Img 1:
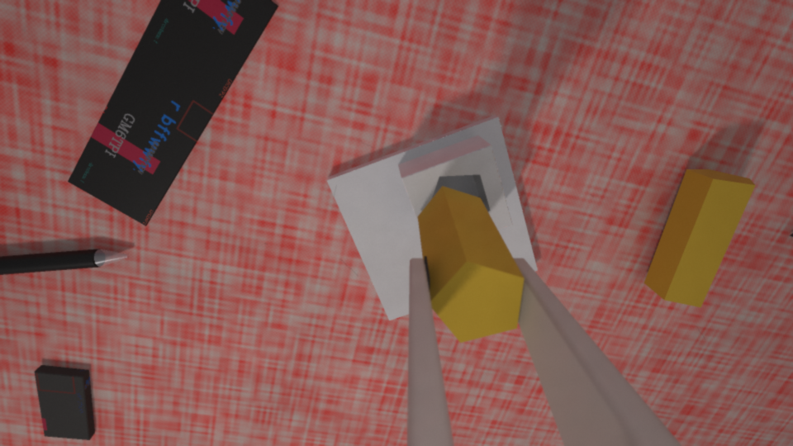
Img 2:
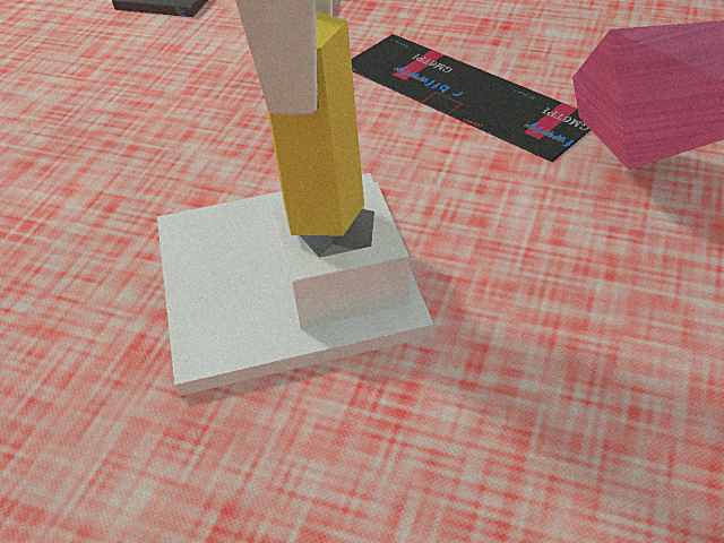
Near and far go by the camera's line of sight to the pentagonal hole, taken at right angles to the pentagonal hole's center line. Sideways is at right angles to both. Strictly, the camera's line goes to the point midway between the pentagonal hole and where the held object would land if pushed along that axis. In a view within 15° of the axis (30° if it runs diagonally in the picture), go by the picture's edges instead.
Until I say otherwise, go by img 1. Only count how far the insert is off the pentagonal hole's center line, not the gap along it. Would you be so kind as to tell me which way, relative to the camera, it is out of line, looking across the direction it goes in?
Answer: Away from the camera
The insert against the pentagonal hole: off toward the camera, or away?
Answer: away
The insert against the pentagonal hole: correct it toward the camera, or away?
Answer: toward the camera
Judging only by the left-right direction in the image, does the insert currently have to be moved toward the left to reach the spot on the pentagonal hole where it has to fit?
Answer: No
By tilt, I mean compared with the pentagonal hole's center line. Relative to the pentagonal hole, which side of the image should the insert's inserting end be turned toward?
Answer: Left
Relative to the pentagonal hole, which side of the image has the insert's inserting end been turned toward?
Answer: Right
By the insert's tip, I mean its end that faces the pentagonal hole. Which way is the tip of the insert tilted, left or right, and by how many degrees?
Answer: Right, 4 degrees
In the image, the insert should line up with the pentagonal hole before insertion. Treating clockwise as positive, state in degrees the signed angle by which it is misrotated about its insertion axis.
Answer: +20°
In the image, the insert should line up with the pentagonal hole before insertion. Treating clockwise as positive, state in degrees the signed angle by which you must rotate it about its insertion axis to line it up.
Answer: -20°
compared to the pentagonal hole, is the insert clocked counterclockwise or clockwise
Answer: clockwise
